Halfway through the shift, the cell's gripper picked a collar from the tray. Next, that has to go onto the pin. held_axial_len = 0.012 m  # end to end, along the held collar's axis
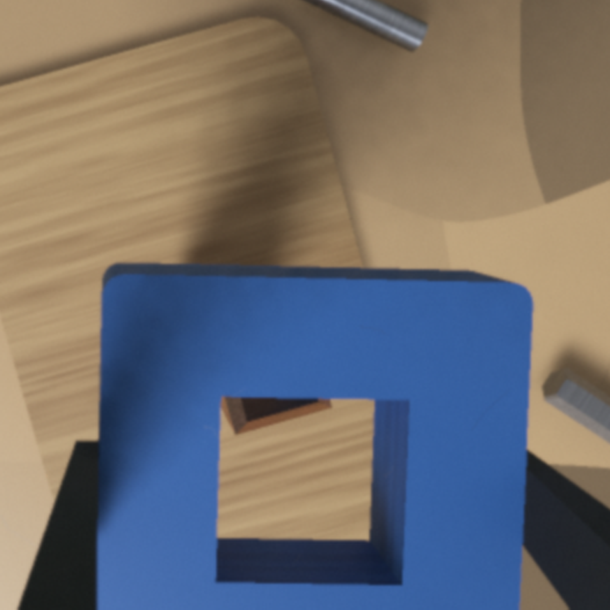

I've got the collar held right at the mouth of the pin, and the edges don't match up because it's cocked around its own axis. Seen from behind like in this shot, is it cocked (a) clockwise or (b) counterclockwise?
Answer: a

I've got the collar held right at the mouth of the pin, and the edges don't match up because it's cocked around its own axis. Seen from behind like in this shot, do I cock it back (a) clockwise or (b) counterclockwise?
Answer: b

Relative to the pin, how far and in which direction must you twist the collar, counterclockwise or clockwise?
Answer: Twist it 17° counterclockwise.

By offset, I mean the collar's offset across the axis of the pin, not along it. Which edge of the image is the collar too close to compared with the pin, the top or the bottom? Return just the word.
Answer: bottom

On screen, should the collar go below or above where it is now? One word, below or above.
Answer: above

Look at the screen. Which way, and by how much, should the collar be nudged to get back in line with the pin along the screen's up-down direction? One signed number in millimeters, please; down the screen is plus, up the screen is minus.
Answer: -7.0 mm

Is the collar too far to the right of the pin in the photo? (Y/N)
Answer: N

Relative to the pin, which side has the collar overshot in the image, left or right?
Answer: Left

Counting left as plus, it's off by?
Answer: 0.7 mm
